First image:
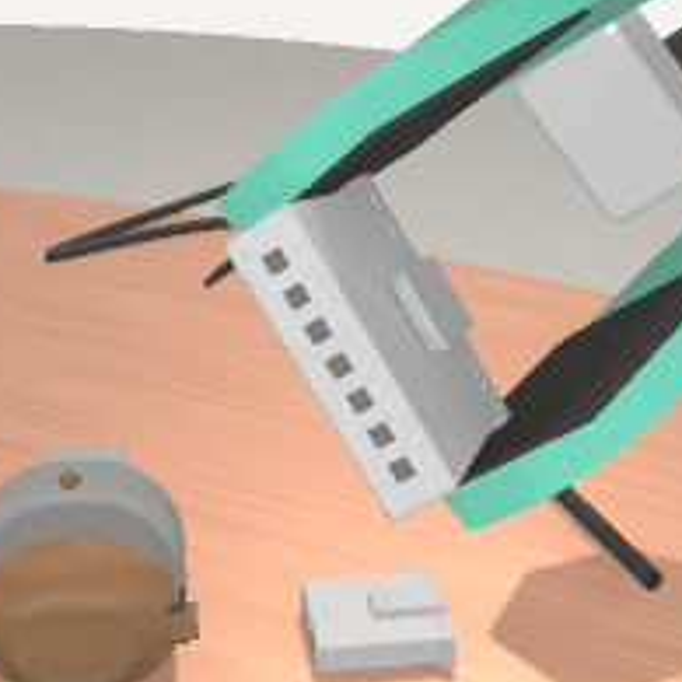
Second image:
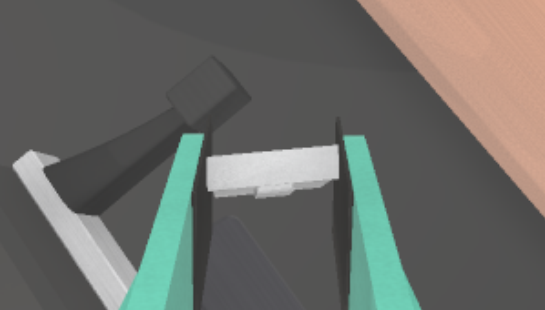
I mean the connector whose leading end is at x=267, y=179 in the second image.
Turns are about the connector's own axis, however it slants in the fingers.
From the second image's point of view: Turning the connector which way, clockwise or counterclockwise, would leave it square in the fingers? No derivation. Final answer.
Clockwise
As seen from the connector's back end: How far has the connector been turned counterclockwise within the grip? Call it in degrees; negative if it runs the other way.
6
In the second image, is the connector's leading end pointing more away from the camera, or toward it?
Away
